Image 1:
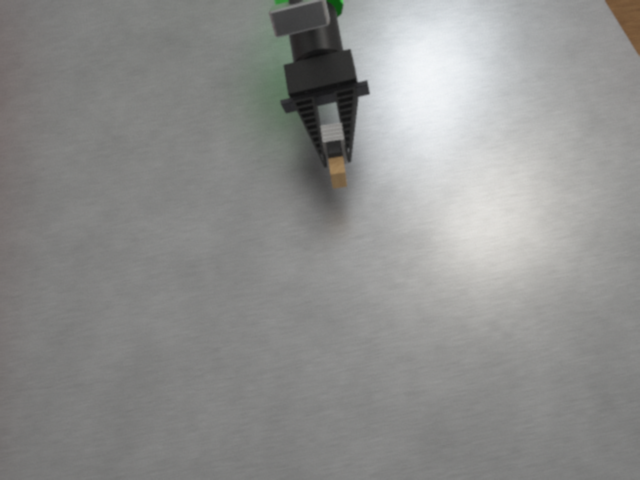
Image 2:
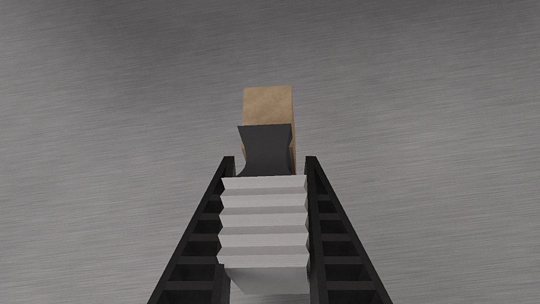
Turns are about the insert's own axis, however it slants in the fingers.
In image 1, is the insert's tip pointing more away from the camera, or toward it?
toward
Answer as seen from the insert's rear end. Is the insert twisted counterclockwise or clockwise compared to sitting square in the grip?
counterclockwise
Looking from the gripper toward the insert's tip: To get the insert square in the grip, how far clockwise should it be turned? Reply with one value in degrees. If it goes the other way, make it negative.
+6
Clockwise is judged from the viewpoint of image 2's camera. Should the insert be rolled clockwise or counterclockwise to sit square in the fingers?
clockwise
